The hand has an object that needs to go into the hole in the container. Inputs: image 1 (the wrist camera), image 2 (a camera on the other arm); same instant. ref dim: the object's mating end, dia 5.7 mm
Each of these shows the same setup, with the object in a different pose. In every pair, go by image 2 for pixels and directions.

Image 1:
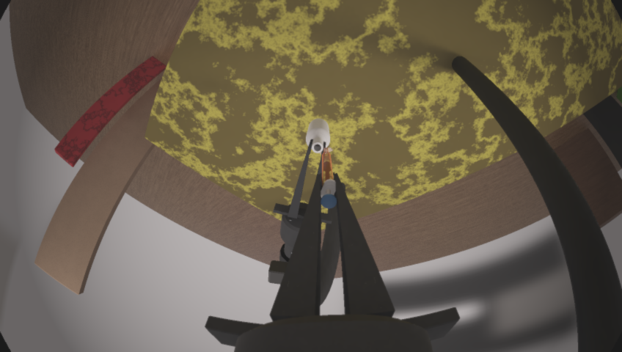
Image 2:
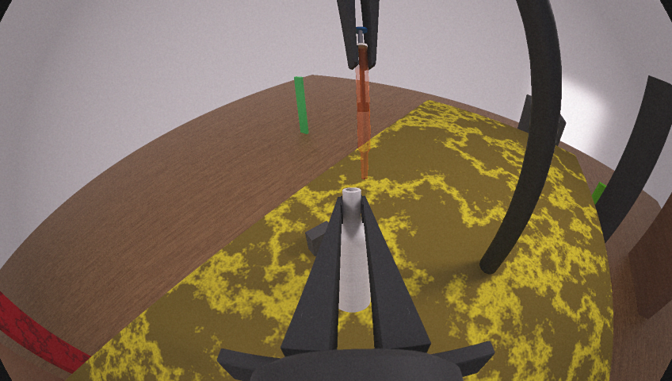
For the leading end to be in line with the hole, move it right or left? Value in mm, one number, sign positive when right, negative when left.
-9.3
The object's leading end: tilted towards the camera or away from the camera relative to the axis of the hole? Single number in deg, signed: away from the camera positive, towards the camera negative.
0
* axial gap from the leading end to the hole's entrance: 7.4 mm

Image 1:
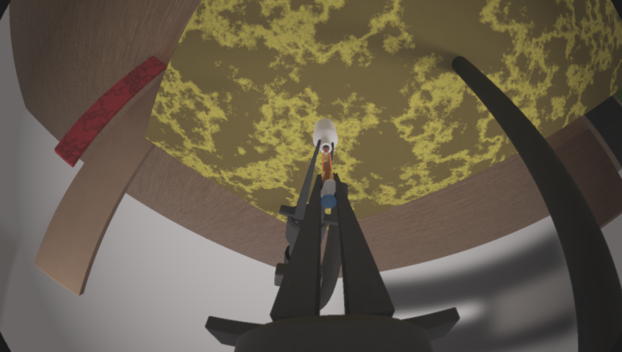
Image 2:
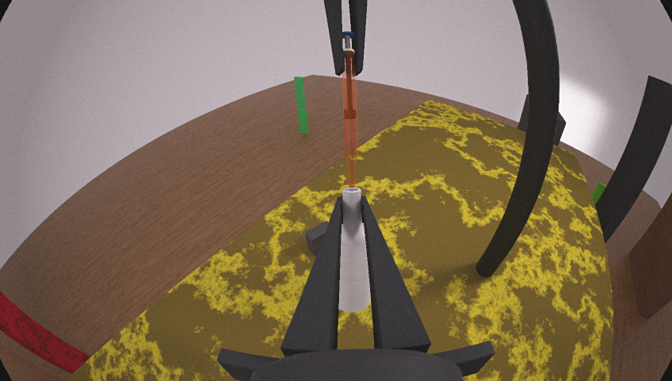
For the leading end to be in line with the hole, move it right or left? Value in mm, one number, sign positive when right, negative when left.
0.0
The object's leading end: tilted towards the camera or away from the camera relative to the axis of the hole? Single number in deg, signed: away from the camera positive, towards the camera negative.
0
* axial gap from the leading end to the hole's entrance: 2.2 mm

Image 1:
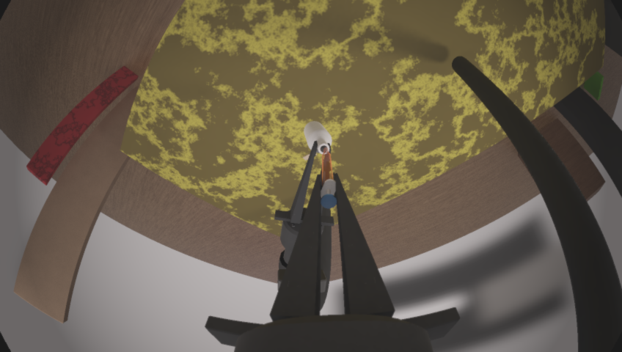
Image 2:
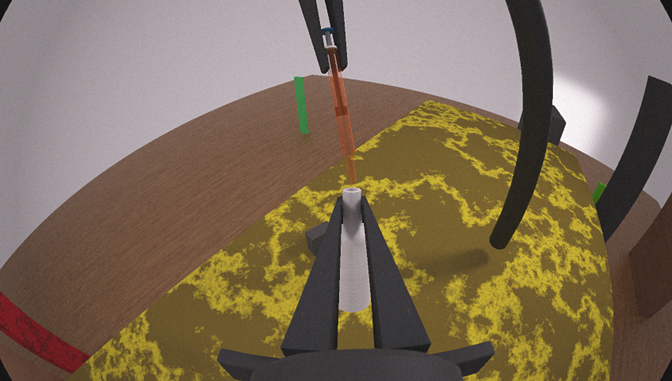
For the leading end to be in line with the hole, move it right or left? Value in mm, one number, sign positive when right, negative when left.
-1.2
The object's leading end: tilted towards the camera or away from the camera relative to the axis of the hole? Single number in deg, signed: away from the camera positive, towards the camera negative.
4
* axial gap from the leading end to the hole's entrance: 5.1 mm

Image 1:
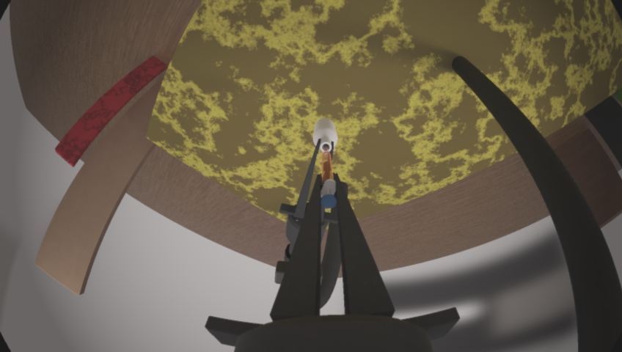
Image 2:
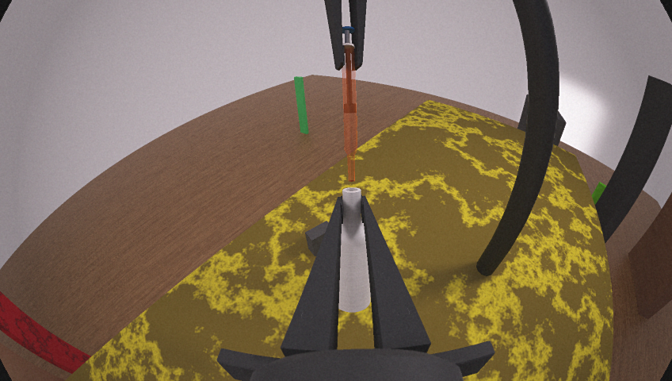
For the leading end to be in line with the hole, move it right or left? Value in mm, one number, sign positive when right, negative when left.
0.0
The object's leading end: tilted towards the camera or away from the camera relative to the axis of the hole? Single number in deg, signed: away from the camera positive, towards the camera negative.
0
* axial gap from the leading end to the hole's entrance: 6.4 mm

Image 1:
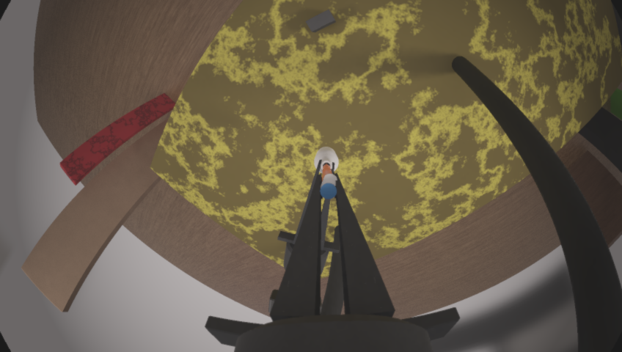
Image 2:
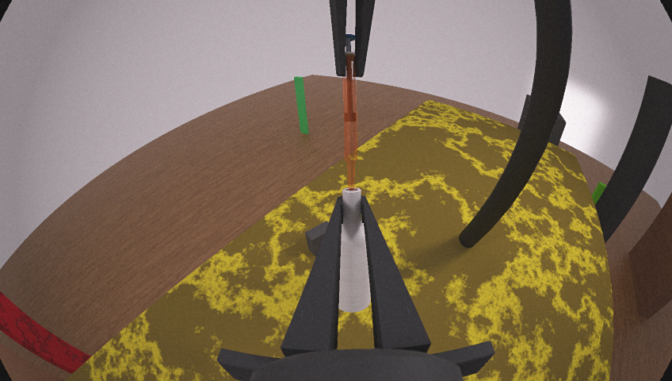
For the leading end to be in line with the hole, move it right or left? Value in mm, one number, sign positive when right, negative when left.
0.3
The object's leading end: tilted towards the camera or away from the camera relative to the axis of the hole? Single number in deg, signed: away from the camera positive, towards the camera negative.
0
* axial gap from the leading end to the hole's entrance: 0.2 mm

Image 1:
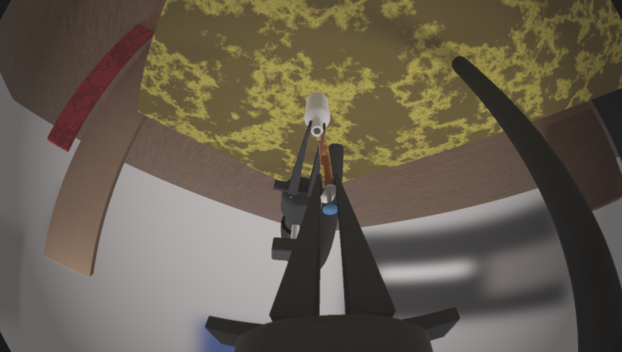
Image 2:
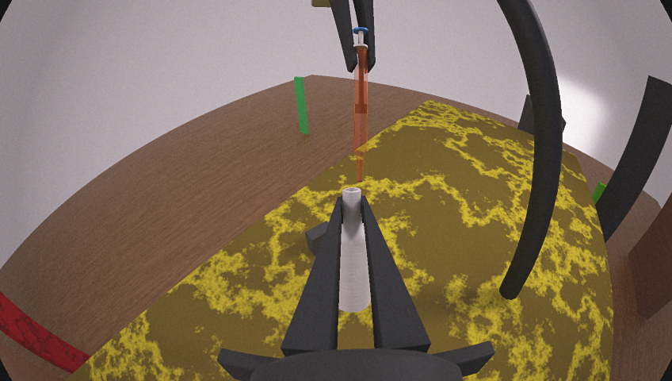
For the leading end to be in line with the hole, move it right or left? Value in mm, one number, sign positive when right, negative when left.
-5.7
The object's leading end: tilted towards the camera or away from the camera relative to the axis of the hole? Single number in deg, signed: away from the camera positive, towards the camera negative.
-1
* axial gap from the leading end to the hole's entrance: 6.1 mm
